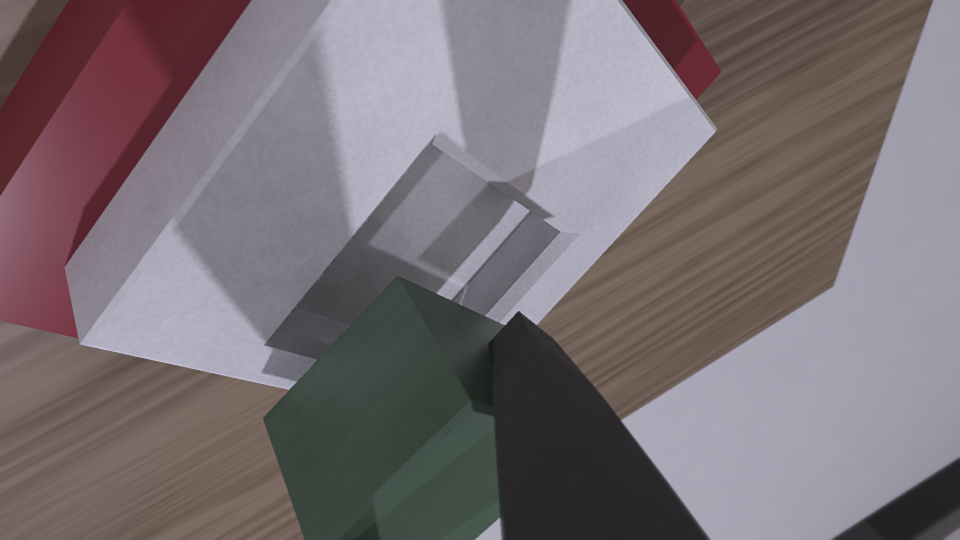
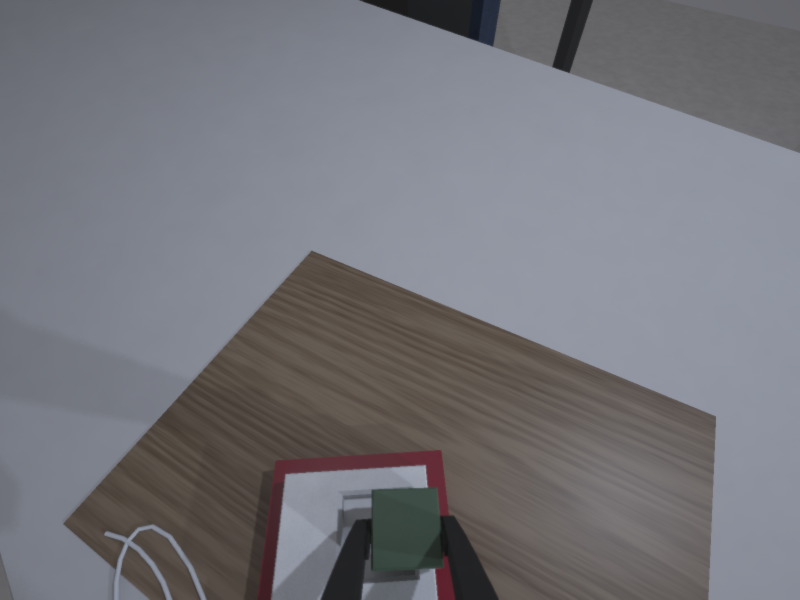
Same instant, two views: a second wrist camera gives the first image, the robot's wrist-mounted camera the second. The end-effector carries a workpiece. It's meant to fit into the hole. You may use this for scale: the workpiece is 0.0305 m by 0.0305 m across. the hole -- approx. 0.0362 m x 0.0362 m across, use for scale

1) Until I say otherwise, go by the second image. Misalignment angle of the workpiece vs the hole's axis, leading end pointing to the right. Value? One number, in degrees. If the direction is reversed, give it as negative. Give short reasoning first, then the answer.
Leading end at [403, 531]
20 mm back along its center line: [405, 527]
If it were straight, that would be at [403, 527]
The difference has a component of 2.3 px to the right
At about 2.24 px/mm, that's 2.3 / 2.24 = 1.0 mm
Its rear end leans asin(1.0 / 20) = 3° that way, so its leading end points to the left
=> -3
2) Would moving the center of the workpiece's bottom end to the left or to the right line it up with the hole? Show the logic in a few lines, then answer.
Leading end at [403, 531], hole at [376, 532]
Gap along the axis ≈ 5.7 mm
Pushed straight in, it lands at [403, 532]
Its miss has a component of 27.2 px to the right
Scale that way ≈ 1.99 px/mm
Offset = 27.2 / 1.99 = 13.7 mm
=> left
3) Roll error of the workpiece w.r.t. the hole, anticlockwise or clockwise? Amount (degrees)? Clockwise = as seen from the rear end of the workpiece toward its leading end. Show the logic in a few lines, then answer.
Across its leading end, its midline runs from [374, 532] to [433, 530]
Matched to the hole, that would run from [374, 533] to [433, 529]
So it's rolled about 1° clockwise
=> clockwise, 1°
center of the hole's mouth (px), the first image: [436, 284]
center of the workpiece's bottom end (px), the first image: [396, 367]
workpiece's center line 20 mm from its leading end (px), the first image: [449, 469]
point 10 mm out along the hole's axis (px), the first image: [466, 324]
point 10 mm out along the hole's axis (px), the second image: [375, 531]
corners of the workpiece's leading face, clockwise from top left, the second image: [374, 499], [430, 497], [435, 566], [374, 569]
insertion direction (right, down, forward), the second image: [0.02, 0.59, 0.81]
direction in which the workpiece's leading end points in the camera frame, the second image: [-0.04, 0.59, 0.80]
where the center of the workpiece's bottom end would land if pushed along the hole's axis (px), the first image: [381, 343]
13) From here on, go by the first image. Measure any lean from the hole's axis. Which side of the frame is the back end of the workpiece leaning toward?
Left
